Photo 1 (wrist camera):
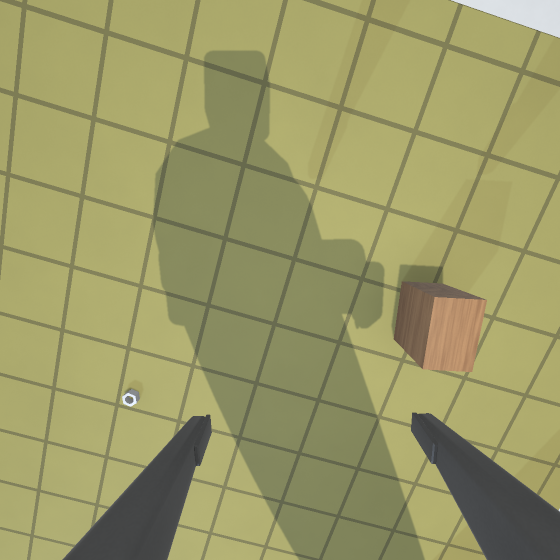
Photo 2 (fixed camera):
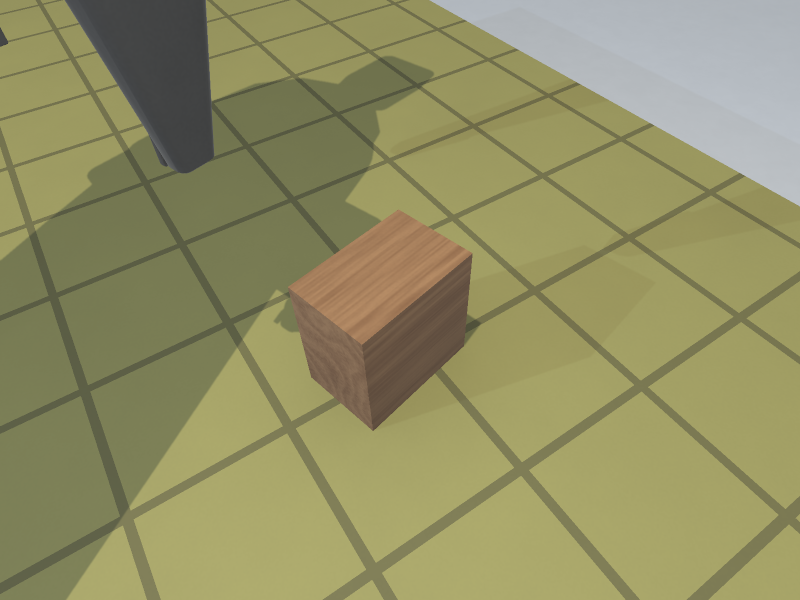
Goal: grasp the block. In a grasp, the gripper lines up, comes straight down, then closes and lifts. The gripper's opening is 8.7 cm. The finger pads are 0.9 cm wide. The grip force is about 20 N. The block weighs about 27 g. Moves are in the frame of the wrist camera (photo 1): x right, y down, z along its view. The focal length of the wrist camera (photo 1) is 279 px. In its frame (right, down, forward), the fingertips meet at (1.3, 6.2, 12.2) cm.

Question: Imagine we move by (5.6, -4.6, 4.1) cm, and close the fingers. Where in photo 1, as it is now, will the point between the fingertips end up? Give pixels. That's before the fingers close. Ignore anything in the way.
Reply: (398, 307)

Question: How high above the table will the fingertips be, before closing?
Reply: 2.5 cm

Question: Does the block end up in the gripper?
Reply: Yes

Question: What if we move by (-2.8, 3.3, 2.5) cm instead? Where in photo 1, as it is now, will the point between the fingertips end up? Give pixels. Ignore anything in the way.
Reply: (251, 460)

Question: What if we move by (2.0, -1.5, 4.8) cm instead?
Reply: (335, 356)
